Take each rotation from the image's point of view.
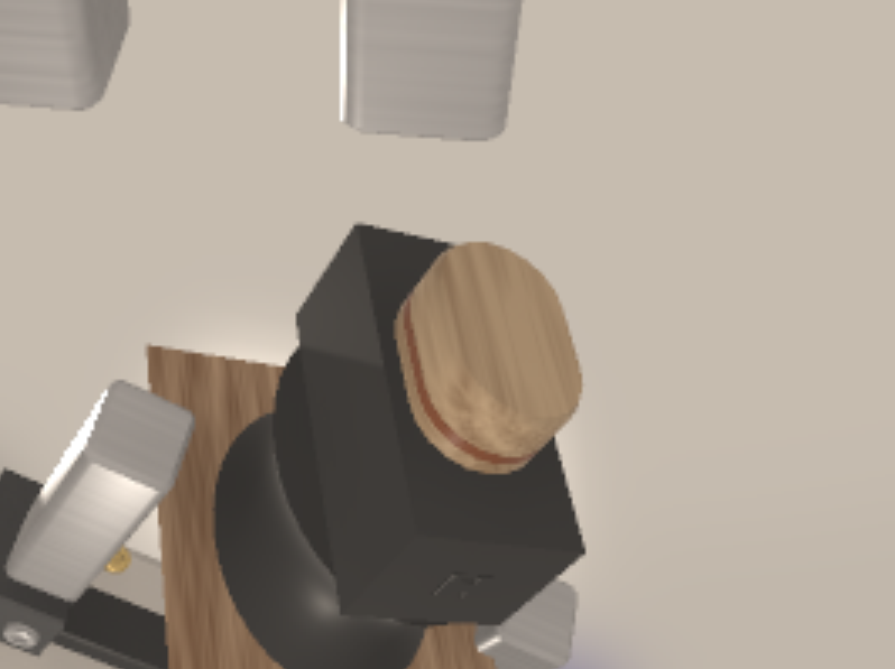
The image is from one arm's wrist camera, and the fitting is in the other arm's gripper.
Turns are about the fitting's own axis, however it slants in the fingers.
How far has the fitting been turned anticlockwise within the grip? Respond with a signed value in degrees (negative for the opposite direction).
+19

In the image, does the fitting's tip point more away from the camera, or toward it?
toward

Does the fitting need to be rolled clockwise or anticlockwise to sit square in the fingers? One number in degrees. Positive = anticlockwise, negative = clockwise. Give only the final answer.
-19
